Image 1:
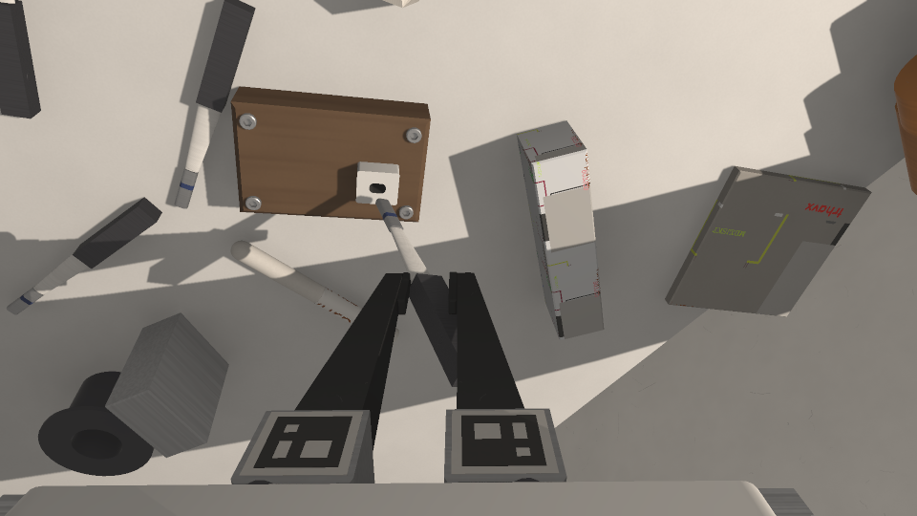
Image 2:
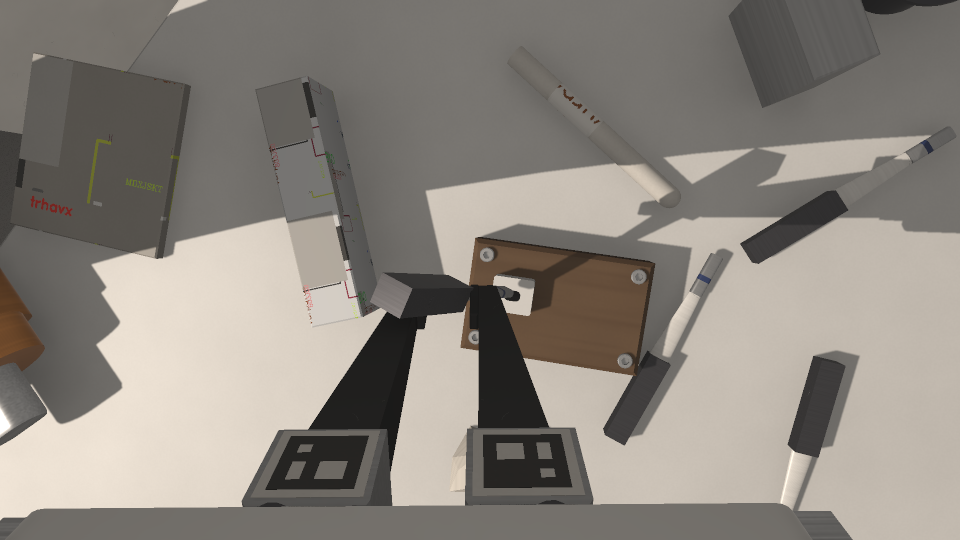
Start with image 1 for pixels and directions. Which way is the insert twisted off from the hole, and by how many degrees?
Clockwise, 16°

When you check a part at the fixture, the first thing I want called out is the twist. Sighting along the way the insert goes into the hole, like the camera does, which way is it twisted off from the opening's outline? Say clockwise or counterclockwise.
clockwise

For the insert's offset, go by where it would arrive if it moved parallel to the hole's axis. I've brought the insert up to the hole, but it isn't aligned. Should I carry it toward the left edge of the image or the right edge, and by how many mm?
The left edge, 1.5 mm

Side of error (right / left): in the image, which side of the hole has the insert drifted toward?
Right

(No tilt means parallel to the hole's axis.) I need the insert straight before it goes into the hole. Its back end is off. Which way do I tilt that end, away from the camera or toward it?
Toward the camera.

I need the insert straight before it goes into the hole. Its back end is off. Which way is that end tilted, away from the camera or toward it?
Away from the camera.

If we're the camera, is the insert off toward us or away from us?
away from us

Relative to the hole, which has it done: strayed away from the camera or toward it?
away

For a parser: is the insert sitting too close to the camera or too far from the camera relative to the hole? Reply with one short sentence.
It is too far from the camera.

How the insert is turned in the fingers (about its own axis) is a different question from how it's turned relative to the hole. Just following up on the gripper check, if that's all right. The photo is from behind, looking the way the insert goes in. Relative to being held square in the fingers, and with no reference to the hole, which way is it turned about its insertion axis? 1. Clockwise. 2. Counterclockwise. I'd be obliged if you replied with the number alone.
1

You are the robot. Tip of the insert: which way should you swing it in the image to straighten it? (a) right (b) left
a

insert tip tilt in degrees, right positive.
-16

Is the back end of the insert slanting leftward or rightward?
It slants rightward.
